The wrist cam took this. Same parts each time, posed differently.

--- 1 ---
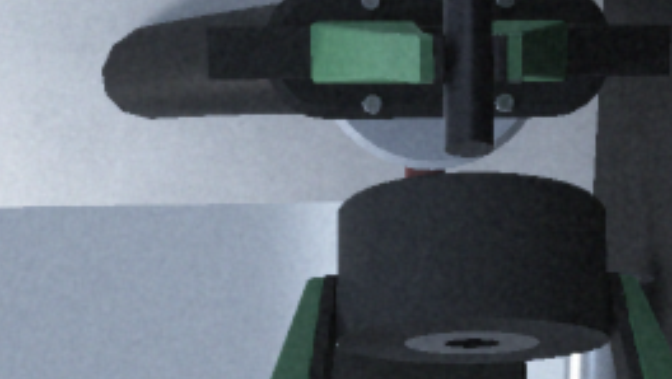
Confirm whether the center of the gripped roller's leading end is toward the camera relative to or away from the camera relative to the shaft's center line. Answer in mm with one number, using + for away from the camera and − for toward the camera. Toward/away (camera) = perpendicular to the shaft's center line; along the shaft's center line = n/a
0.1
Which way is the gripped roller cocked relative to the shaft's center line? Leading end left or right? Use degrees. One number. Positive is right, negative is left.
0
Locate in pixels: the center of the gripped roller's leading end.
[470, 210]
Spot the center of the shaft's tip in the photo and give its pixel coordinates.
[469, 149]

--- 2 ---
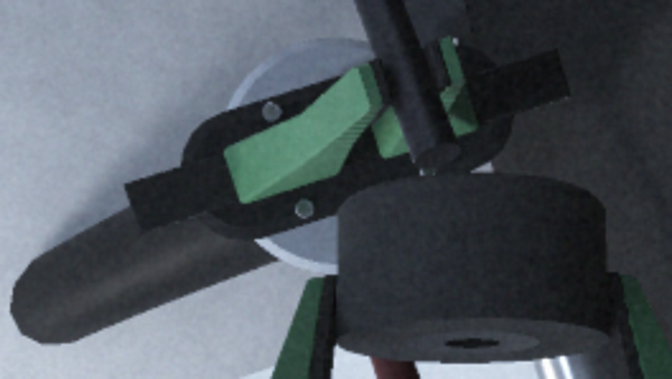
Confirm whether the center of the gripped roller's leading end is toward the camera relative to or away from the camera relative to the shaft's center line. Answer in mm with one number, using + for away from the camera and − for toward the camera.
-0.7
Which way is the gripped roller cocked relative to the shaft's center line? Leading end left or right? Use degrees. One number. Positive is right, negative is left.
19
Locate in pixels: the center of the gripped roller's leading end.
[470, 210]
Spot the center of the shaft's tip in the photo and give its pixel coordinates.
[437, 156]

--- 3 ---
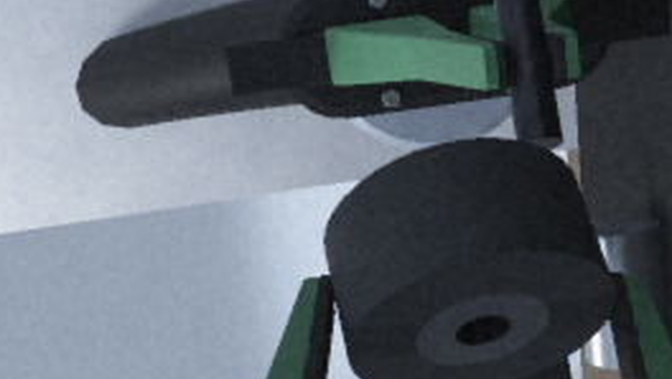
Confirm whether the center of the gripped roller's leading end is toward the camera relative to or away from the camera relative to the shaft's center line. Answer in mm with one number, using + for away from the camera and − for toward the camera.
-10.0
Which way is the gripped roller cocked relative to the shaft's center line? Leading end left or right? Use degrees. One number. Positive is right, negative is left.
-7
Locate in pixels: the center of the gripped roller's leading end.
[451, 218]
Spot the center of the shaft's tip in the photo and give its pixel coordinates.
[540, 145]

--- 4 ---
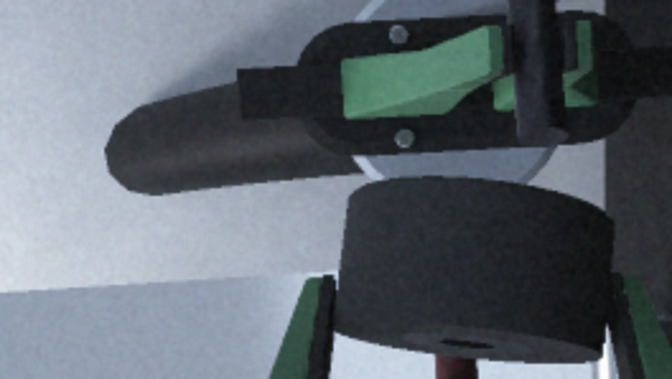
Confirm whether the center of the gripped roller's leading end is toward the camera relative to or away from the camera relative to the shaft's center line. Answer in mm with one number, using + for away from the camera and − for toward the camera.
1.6
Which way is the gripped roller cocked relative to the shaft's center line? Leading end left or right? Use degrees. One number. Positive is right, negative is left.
10
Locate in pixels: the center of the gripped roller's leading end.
[481, 211]
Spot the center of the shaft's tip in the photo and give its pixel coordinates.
[543, 137]

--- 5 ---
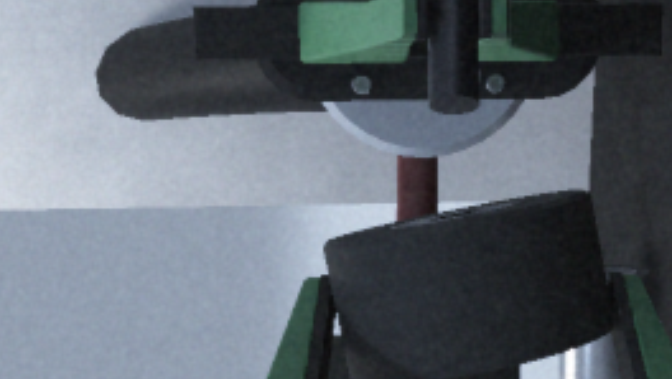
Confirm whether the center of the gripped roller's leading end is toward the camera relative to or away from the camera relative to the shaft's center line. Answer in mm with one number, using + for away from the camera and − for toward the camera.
1.5
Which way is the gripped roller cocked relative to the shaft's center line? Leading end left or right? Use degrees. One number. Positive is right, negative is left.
-11
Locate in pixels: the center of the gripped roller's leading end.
[454, 214]
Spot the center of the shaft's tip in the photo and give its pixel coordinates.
[454, 105]

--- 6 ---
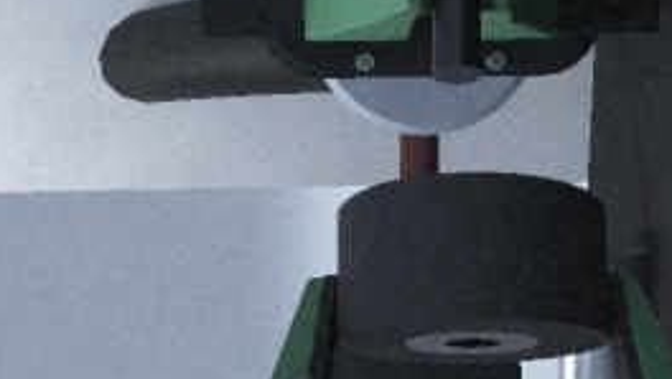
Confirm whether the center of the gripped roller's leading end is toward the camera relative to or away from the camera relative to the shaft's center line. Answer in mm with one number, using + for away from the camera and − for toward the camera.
-0.1
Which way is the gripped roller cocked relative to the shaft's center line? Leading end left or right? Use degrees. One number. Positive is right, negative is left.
0
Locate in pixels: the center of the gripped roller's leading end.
[470, 210]
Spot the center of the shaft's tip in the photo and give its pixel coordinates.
[457, 75]

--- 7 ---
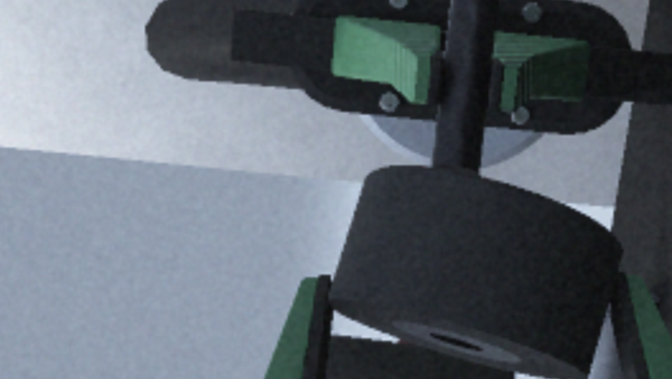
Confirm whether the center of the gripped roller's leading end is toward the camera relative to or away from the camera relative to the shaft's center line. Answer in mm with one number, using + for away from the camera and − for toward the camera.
-3.7
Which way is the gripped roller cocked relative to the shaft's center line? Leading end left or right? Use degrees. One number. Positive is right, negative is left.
10
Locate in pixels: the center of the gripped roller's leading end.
[494, 213]
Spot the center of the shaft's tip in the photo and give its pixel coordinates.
[454, 173]

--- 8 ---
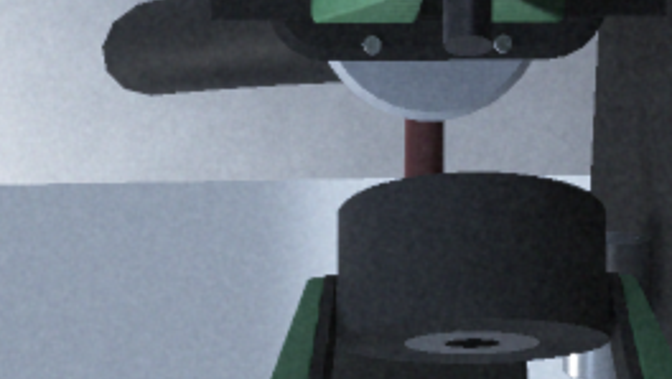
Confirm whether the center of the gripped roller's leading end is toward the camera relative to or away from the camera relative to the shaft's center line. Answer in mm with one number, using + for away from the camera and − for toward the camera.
0.0
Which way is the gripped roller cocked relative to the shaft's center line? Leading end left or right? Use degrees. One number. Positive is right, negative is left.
0
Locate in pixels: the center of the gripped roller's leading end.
[470, 210]
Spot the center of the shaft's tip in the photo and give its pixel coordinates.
[468, 46]
